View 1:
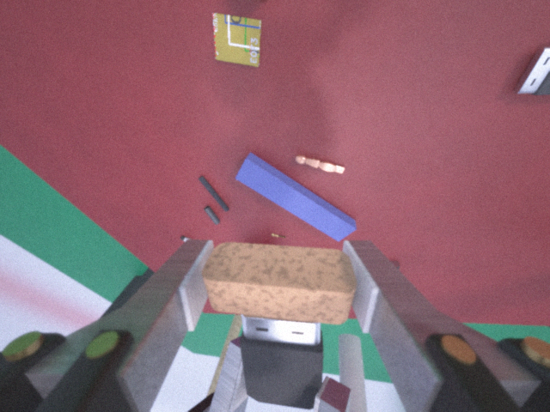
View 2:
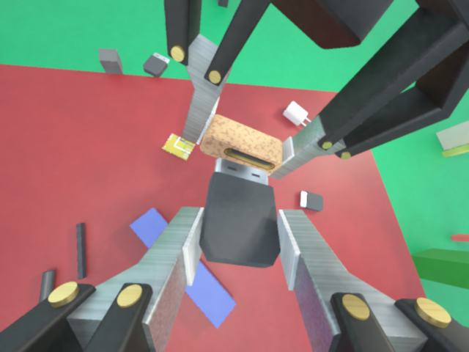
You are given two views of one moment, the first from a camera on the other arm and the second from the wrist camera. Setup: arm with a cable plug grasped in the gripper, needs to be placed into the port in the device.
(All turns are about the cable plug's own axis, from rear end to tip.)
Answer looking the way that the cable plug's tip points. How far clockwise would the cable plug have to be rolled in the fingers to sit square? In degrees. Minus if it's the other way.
-22.8
